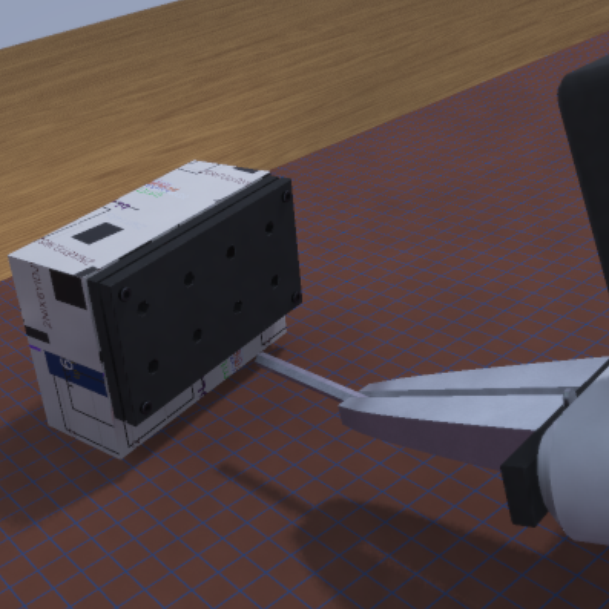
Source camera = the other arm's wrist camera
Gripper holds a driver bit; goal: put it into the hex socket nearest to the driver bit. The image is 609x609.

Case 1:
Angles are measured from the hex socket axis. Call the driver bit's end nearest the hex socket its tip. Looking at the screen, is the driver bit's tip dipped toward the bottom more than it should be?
No
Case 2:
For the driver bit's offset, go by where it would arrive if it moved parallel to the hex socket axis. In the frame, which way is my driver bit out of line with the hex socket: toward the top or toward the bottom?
bottom
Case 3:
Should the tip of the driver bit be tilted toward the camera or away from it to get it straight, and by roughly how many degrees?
Toward the camera, 3°
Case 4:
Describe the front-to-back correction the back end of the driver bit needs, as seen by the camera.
Leaning away from the camera
